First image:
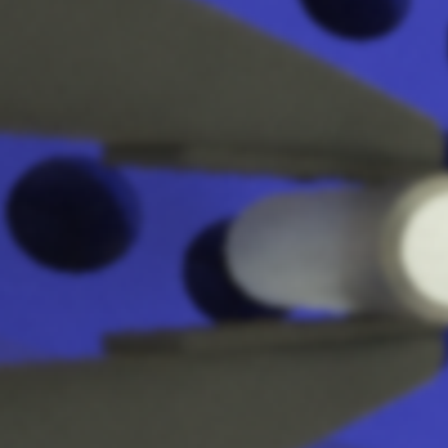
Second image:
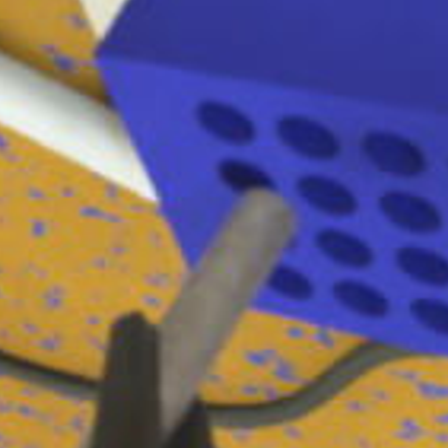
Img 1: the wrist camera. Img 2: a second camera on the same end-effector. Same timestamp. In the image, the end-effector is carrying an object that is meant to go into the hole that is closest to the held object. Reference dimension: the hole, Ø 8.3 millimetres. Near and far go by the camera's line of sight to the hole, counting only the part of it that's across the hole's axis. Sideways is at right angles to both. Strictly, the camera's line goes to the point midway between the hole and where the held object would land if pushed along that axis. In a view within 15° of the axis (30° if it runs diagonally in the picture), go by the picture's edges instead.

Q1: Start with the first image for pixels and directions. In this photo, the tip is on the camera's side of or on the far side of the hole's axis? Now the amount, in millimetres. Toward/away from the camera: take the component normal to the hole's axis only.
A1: 0 mm

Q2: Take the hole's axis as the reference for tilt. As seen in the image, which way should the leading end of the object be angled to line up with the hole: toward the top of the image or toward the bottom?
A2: bottom

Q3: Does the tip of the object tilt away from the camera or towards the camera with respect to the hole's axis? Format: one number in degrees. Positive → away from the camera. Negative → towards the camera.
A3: 7.1
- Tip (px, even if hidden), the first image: (286, 249)
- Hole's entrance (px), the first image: (246, 272)
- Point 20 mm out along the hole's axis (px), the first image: (321, 226)
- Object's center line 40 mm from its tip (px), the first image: (442, 249)
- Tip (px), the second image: (272, 207)
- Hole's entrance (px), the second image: (306, 138)
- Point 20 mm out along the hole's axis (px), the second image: (241, 272)
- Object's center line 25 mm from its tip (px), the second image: (171, 366)
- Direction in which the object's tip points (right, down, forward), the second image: [0.44, -0.56, 0.70]
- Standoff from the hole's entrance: 11 mm
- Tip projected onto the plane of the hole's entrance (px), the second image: (306, 138)
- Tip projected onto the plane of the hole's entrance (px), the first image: (248, 272)
